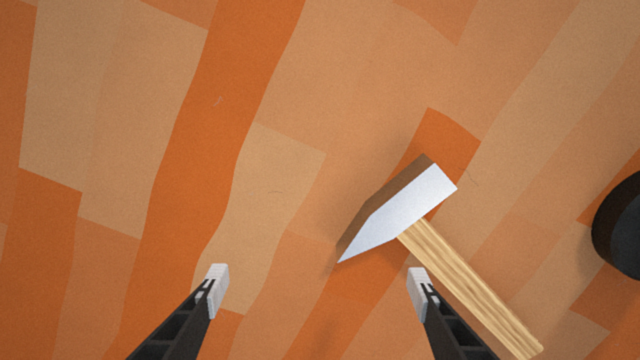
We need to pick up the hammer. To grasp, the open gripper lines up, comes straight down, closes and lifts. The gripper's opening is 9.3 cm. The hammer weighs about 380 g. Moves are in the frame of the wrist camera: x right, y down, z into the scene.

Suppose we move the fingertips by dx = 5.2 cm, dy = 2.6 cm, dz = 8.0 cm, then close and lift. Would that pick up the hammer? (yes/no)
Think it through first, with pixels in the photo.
Open fingertips: (325, 276) and (444, 279)
Their height above the table: 0.8 cm
Way in: a finger hits the hammer at (460, 281).
Answer: no

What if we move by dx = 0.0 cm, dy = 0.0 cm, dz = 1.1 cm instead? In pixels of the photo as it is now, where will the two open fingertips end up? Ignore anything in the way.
(234, 267) and (401, 270)

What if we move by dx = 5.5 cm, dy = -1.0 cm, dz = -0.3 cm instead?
(334, 255) and (516, 258)

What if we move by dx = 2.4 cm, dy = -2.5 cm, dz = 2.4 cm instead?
(280, 220) and (435, 223)

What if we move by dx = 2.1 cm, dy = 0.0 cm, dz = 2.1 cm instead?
(275, 262) and (433, 265)
